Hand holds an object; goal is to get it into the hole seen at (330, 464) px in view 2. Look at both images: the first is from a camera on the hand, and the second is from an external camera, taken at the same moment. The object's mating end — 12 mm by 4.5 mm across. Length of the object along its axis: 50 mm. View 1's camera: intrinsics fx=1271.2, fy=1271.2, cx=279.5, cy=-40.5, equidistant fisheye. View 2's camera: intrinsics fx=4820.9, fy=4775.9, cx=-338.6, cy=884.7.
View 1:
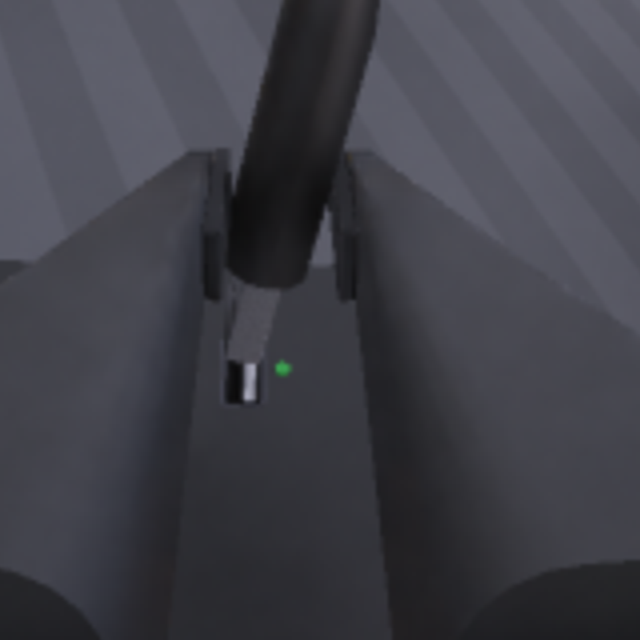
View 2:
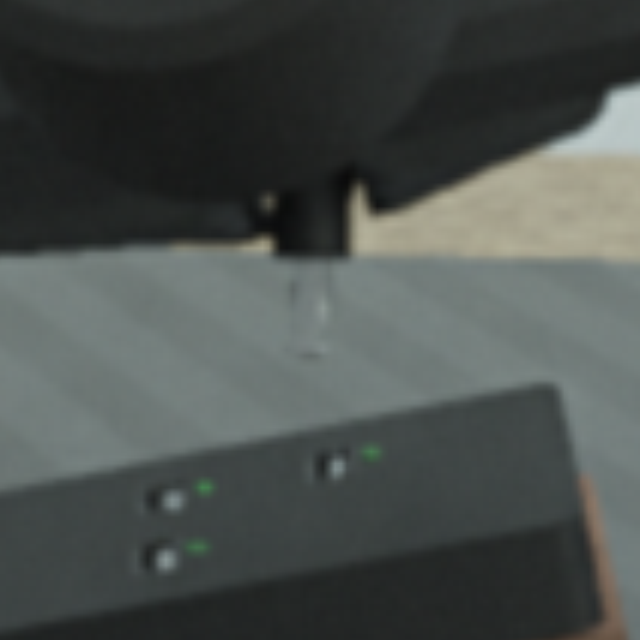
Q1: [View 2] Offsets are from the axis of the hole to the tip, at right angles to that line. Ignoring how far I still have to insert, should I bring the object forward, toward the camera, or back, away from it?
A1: I should bring it back.
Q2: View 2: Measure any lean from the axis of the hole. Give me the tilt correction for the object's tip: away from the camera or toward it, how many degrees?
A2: Away from the camera, 12°
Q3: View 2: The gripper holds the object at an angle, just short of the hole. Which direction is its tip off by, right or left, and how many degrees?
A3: Left, 14 degrees
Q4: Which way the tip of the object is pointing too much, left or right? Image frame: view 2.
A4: It points too much to the left.
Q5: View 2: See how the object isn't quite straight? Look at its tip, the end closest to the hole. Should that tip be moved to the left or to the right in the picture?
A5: Right
